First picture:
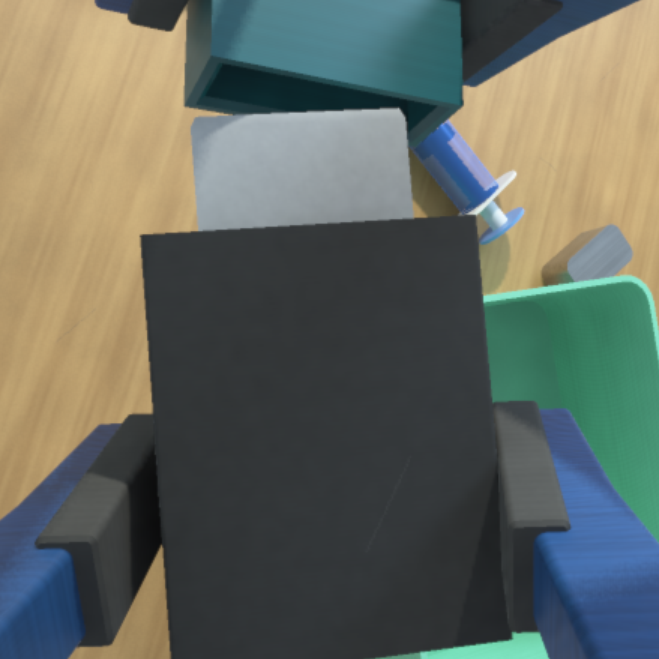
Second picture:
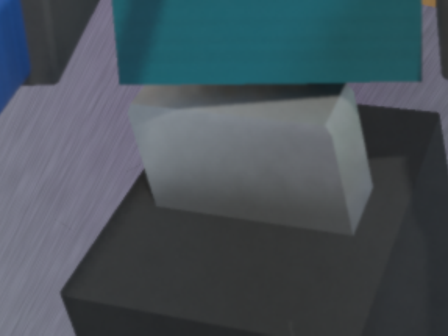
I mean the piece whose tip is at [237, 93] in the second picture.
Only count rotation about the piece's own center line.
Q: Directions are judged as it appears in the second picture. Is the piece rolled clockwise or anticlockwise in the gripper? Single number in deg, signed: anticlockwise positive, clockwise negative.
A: 9

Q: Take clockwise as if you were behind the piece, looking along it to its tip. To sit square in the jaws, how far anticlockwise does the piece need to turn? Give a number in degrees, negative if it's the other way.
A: 9

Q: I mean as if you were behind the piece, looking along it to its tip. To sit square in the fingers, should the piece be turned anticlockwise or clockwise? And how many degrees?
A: 9 deg anticlockwise
